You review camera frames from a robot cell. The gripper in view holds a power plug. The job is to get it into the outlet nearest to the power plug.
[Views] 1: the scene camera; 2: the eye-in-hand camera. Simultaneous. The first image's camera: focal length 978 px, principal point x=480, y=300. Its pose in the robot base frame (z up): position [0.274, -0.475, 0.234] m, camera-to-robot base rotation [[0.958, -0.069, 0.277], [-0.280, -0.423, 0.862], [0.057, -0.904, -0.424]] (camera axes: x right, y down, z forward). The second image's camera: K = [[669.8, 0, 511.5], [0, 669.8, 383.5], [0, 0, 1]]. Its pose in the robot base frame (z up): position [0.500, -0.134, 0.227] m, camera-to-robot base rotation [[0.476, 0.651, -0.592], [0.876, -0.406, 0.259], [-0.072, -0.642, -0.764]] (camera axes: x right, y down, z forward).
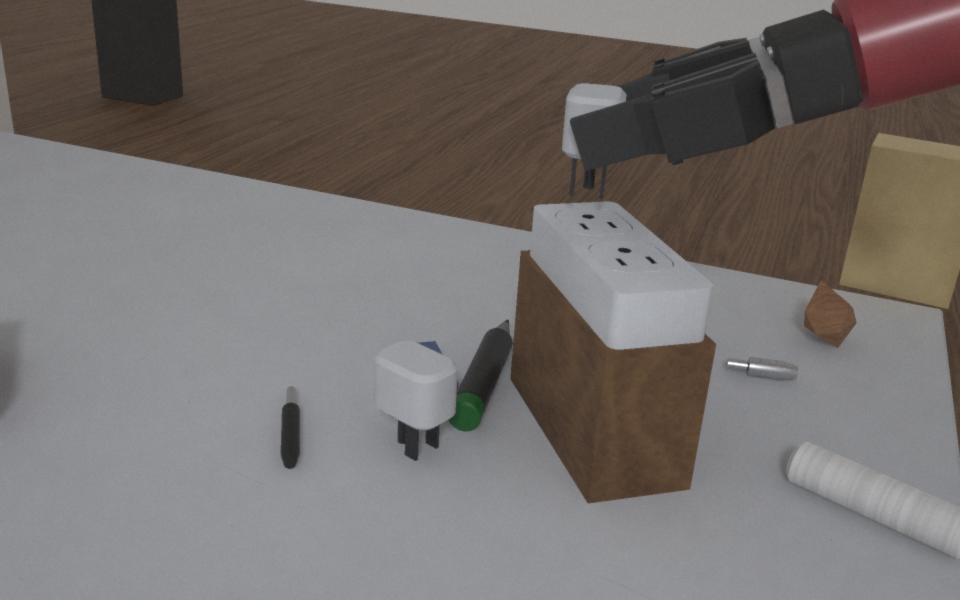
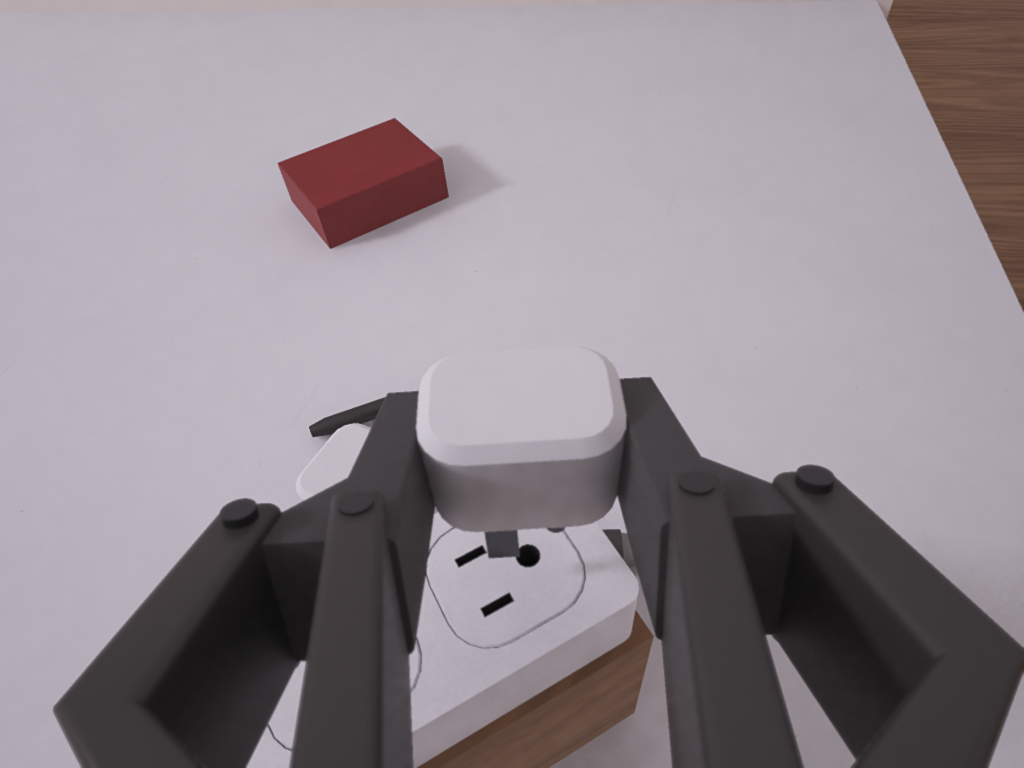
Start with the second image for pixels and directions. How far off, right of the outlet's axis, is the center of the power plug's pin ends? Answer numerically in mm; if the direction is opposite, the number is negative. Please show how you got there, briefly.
Bottom at x=527, y=525, outlet at x=504, y=568
Gap along the axis ≈ 10.8 mm
Pushed straight in, it lands at x=530, y=549
Its miss has a component of 28.3 px right
Scale that way ≈ 4.56 px/mm
Offset = 28.3 / 4.56 = 6.2 mm
=> 6.2

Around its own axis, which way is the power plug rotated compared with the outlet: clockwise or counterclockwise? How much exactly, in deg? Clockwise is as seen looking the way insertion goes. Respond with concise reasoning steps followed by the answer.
Across its bottom, its midline runs from x=488, y=527 to x=566, y=523
Matched to the outlet, that would run from x=492, y=543 to x=561, y=508
So it's rolled about 26° clockwise
=> 26° clockwise

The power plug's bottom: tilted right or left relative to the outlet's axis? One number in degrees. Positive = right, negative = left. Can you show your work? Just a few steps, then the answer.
Bottom at x=527, y=525
30 mm back along its center line: x=522, y=441
If it were straight, that would be at x=518, y=443
The difference has a component of 4.4 px right
At about 5.72 px/mm, that's 4.4 / 5.72 = 0.8 mm
Its back end leans asin(0.8 / 30) = 2° that way, so its bottom points left
=> -2

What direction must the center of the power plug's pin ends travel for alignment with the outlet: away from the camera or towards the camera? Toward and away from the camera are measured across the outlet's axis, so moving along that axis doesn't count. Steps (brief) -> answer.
The second image: bottom at x=527, y=525, outlet at x=504, y=568
The first image: bottom at x=587, y=191, outlet at x=593, y=221
Let g be the gap along the axis, d the offset away from the second image's camera, and s the offset to the right in the second image
s ≈ 6.2 mm
In the second image it looks 7.5 mm out along the axis: 0.42 g + 0.9 d - 0.04 s = 7.5
In the first image it looks 12.2 mm out along the axis: 0.94 g - 0.02 d + 0.34 s = 12.2
Solving: g = 10.8 mm, d = 3.6 mm
=> Towards

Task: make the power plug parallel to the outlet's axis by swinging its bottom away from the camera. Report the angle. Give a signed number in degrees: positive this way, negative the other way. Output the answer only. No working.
0

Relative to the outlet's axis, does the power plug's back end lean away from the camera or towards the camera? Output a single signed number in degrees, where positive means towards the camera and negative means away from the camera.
0

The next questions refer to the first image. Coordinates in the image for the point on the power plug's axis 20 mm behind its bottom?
x=591, y=146

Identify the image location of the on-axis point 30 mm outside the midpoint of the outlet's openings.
x=601, y=153

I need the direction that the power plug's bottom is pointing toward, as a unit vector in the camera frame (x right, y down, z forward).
[-0.05, 0.91, 0.40]

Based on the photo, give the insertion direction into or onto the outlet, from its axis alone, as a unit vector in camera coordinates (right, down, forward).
[-0.06, 0.90, 0.42]

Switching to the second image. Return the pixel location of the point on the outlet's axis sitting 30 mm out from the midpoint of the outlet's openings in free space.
x=491, y=497

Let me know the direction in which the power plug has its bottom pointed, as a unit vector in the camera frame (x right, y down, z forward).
[0.05, 0.65, 0.76]

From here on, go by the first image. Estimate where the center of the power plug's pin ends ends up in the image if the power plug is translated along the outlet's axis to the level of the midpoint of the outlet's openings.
x=584, y=215
